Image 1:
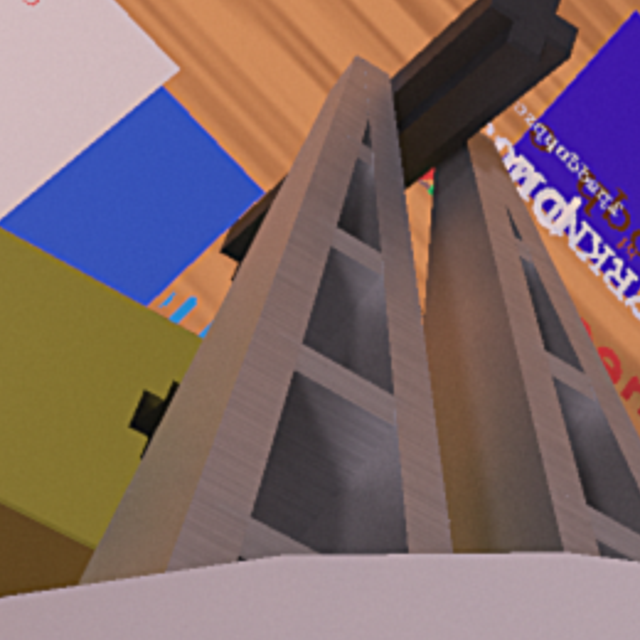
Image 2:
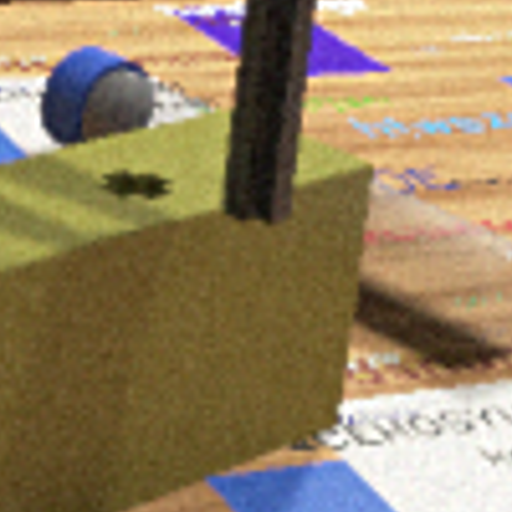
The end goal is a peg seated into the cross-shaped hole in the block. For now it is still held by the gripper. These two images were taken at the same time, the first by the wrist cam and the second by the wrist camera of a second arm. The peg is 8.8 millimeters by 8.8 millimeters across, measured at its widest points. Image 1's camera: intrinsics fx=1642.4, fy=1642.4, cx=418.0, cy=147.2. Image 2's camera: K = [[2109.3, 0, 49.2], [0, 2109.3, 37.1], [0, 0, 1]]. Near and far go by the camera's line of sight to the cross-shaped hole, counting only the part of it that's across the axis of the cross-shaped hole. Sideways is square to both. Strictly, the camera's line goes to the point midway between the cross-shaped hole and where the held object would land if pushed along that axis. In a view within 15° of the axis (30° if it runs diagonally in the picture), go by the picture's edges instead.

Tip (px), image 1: [255, 259]
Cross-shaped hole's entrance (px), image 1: [175, 428]
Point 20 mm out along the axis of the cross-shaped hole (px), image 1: [251, 372]
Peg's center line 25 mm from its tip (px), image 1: [355, 173]
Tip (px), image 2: [255, 212]
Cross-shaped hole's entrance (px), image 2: [136, 184]
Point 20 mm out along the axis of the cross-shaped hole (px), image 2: [150, 46]
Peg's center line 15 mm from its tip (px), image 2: [268, 103]
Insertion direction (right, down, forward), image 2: [-0.08, 0.95, 0.30]
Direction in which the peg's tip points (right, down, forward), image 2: [-0.08, 0.95, 0.30]
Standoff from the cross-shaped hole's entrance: 4 mm
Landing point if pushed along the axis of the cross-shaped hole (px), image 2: [251, 239]
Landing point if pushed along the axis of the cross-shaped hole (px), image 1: [242, 270]
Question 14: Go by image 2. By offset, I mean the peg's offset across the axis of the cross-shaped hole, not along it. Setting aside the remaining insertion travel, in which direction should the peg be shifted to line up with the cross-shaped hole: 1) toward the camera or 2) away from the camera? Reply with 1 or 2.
2
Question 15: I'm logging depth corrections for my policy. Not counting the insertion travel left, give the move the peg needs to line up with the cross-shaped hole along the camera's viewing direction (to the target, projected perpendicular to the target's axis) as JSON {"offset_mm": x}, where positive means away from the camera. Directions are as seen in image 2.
{"offset_mm": 15}
